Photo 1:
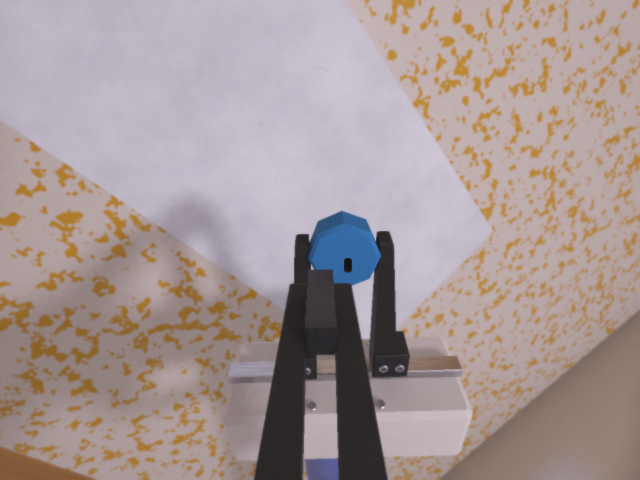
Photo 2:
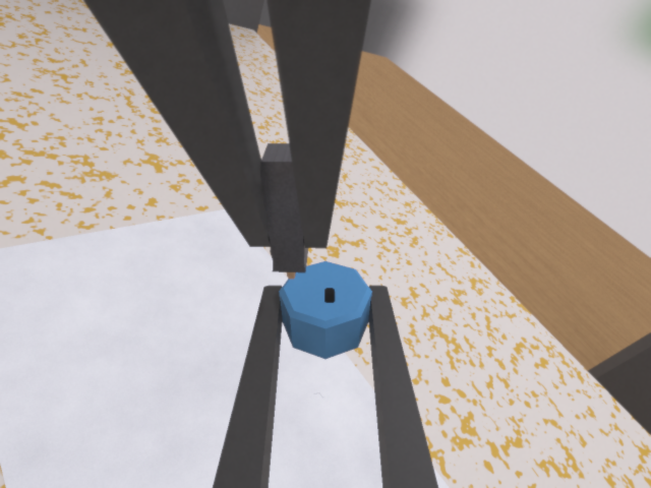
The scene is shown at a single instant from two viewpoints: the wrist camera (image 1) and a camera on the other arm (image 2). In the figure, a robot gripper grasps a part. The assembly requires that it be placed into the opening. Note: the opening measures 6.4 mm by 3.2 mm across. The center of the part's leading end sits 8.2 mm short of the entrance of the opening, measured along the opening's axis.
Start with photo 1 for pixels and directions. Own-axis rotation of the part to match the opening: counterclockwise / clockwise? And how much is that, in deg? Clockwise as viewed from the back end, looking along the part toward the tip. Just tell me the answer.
Counterclockwise, 2 degrees

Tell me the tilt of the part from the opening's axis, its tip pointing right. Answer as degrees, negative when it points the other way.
0

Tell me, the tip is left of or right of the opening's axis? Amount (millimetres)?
Left, 10.9 mm

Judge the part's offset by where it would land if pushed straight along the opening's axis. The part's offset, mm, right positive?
-10.9 mm
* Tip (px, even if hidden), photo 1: (320, 274)
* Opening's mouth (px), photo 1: (347, 265)
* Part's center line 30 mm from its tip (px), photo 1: (320, 324)
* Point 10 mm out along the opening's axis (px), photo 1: (349, 277)
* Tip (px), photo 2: (292, 273)
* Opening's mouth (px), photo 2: (329, 295)
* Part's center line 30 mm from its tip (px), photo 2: (285, 182)
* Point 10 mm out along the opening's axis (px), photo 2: (329, 270)
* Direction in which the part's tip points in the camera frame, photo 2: [0.00, 0.78, 0.63]
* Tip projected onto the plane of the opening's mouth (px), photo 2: (293, 293)
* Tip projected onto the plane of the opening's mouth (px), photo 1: (320, 264)

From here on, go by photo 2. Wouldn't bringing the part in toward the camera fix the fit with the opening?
Yes
